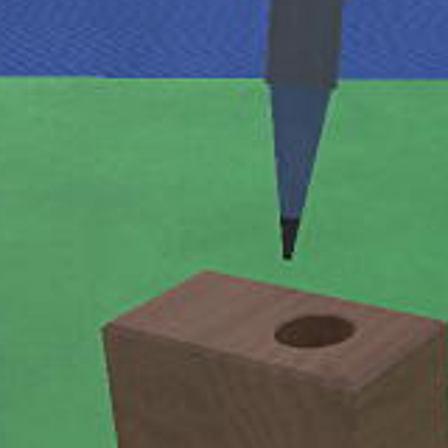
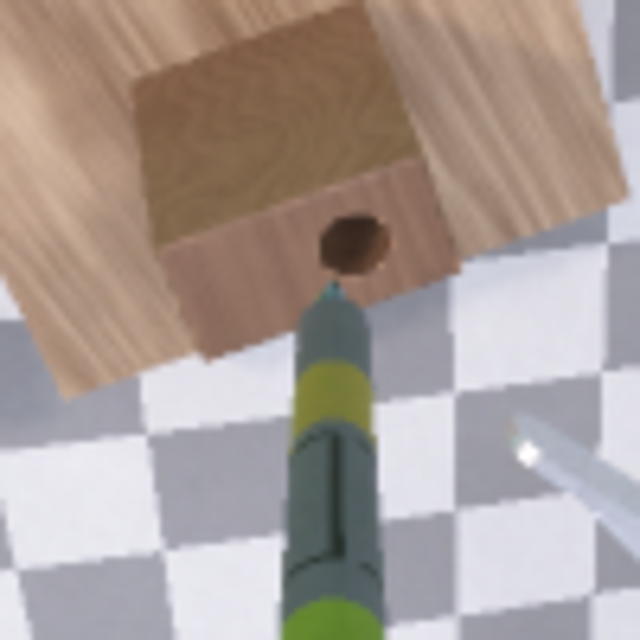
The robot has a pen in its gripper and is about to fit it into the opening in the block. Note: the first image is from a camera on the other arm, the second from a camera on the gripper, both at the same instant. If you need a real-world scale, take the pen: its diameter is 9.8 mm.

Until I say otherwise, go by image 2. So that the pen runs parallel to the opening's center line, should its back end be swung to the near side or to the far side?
Far side

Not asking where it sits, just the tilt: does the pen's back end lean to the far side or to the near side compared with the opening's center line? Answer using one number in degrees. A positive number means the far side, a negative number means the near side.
-19

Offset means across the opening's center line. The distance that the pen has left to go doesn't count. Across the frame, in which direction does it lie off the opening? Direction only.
left

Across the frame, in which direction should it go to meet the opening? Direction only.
right

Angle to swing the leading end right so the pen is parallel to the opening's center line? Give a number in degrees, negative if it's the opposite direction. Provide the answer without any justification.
-4

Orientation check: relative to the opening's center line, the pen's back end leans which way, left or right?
Left
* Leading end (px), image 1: (287, 260)
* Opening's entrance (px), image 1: (313, 329)
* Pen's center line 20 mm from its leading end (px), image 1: (298, 111)
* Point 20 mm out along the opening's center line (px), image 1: (302, 189)
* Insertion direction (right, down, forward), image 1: [0.06, 0.93, 0.37]
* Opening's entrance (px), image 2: (354, 246)
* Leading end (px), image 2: (333, 282)
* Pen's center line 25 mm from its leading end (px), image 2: (333, 334)
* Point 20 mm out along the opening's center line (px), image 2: (377, 320)
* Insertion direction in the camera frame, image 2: [-0.16, -0.53, 0.83]
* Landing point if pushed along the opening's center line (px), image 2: (324, 250)
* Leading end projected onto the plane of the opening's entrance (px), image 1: (292, 320)

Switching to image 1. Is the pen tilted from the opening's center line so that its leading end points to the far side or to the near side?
Near side

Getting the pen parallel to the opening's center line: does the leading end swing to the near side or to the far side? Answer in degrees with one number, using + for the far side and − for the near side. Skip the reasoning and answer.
17
